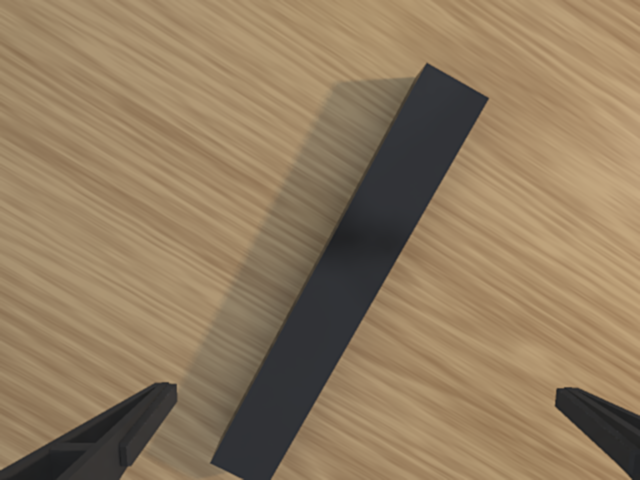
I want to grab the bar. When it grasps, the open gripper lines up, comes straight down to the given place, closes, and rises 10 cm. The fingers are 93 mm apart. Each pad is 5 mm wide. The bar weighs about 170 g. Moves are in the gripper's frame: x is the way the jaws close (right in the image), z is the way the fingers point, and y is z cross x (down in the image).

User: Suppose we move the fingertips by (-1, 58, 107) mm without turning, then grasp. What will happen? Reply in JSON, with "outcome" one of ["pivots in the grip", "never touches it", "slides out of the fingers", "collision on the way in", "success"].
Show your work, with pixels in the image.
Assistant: Open fingertips: (258, 380) and (420, 382)
Their height above the table: 14 mm
Way in: a finger hits the bar at (253, 390).
Answer: {"outcome": "collision on the way in"}

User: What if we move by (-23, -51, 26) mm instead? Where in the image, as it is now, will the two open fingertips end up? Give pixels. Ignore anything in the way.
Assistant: (130, 188) and (436, 189)

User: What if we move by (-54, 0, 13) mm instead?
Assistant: (10, 364) and (332, 368)

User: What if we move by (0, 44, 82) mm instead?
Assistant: (251, 382) and (438, 384)

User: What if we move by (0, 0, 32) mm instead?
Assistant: (217, 339) and (493, 342)

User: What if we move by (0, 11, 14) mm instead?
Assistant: (200, 399) and (518, 404)
